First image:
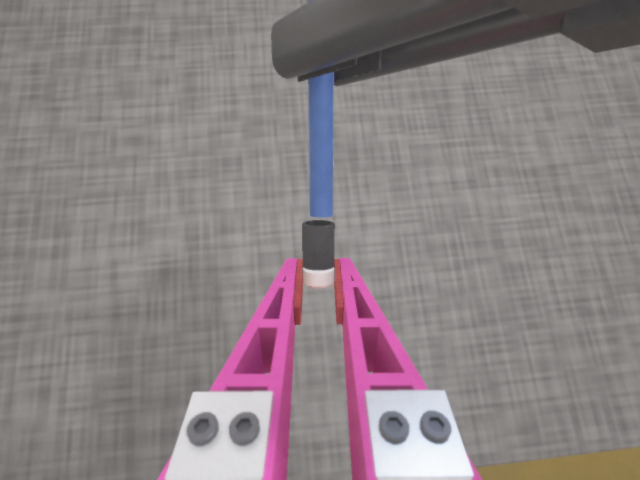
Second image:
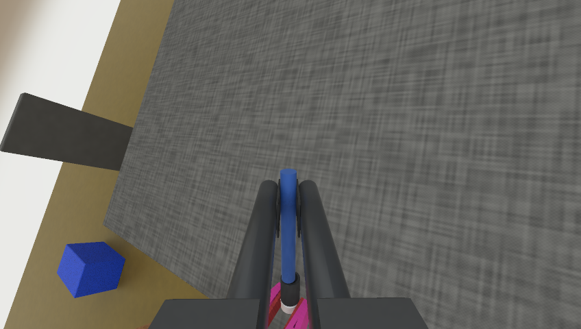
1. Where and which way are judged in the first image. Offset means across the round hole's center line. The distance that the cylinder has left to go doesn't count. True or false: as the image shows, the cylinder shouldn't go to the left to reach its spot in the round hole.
False
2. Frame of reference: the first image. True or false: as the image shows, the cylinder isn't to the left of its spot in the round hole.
True
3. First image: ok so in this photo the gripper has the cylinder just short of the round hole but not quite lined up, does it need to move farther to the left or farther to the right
farther to the left
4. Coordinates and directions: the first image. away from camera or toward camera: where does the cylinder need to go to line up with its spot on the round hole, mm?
away from camera, 3 mm
